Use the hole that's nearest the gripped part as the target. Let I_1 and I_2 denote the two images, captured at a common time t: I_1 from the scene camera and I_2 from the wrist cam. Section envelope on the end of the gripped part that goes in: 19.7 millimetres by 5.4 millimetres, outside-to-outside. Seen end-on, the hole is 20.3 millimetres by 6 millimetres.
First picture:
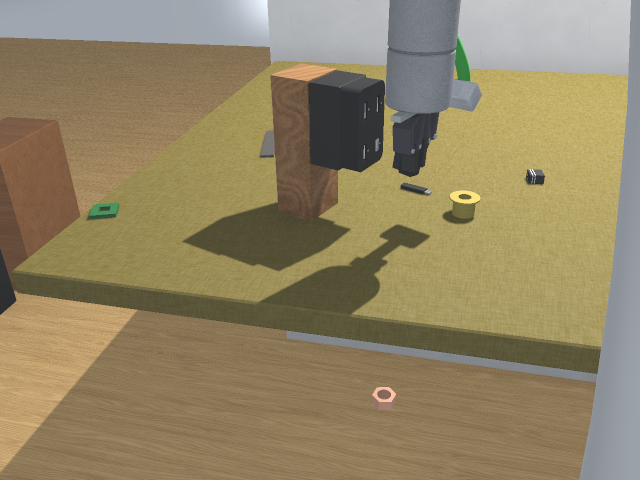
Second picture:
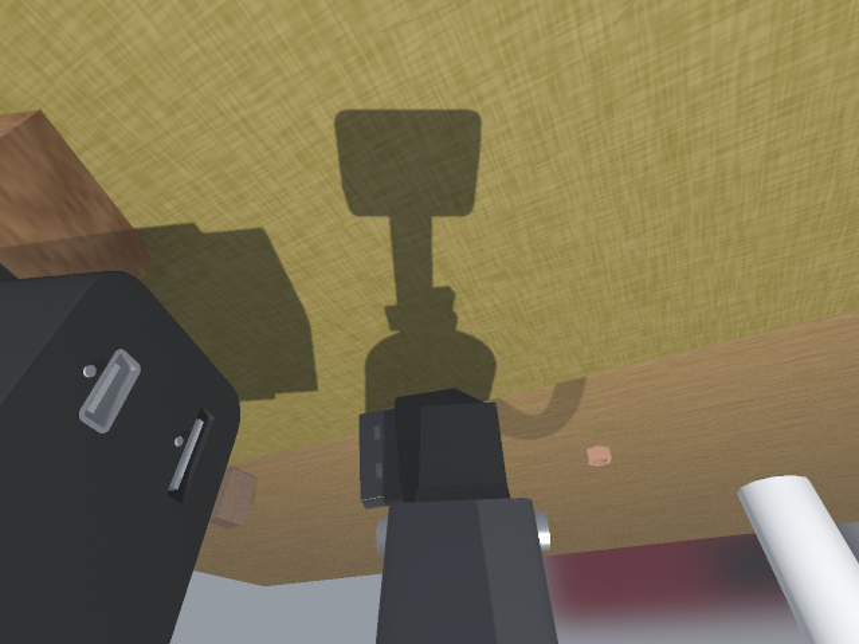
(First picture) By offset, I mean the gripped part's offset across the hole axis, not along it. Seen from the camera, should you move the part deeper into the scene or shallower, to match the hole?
Deeper
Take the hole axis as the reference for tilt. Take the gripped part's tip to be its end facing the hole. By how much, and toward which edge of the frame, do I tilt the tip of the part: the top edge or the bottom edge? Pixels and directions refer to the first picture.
8° toward the bottom edge
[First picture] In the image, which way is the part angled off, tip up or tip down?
Tip up
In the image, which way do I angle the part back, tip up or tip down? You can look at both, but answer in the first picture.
Tip down
